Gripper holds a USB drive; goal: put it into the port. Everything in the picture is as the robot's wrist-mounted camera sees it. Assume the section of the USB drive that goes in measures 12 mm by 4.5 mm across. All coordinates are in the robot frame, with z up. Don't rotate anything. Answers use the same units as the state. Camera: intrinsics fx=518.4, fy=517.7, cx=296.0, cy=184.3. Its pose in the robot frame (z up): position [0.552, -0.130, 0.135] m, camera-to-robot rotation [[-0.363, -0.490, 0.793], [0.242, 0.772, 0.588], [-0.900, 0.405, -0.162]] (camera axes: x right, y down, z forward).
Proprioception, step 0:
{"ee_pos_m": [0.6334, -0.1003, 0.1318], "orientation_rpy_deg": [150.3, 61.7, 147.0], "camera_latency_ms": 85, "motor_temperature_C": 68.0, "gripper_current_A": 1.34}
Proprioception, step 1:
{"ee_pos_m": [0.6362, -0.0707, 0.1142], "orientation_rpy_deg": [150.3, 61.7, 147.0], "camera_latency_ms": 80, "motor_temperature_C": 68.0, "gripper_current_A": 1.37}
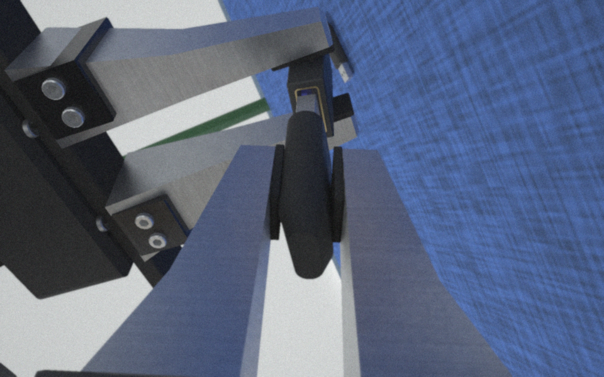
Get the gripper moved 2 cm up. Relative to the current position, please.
[0.0000, 0.0000, 0.0200]

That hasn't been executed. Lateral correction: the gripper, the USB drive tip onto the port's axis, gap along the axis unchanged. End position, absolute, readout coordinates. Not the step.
[0.6362, -0.0707, 0.1142]

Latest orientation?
[150.3, 61.7, 147.0]
